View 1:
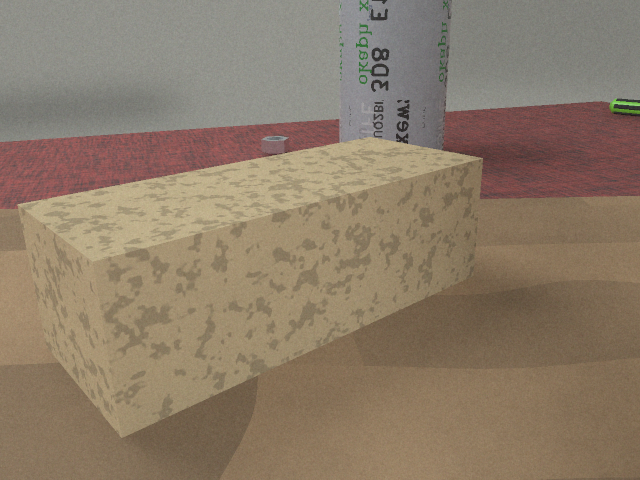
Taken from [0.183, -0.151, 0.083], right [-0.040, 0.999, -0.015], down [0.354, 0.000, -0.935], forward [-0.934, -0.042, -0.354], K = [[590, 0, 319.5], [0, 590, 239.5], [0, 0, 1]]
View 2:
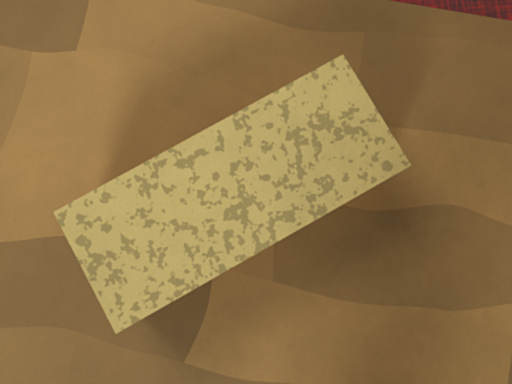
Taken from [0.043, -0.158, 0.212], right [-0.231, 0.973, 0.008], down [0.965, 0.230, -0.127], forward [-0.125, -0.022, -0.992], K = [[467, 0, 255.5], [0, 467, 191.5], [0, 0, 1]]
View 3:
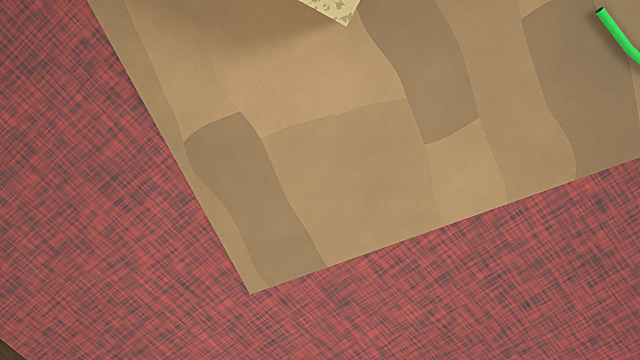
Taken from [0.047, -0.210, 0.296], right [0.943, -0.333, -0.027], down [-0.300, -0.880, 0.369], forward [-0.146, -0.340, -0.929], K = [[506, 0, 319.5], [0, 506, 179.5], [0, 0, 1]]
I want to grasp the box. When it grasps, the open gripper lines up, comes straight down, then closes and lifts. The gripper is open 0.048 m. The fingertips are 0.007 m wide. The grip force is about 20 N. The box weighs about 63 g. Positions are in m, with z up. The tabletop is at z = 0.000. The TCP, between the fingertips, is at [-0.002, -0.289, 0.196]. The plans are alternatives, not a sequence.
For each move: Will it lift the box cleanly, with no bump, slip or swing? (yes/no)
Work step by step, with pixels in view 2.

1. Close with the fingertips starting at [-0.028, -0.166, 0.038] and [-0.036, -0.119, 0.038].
Open fingertips: [273, 69] and [396, 77]
Their height above the table: 0.038 m
Way in: clear.
The fingers overlap it by 0.003 m from their tips.
They meet a corner or a slope.
That's too steep for friction to hold.
Answer: no

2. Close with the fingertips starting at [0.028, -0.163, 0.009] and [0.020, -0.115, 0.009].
Open fingertips: [249, 215] and [359, 222]
Their height above the table: 0.009 m
Way in: a finger hits the box at [236, 210].
Answer: no
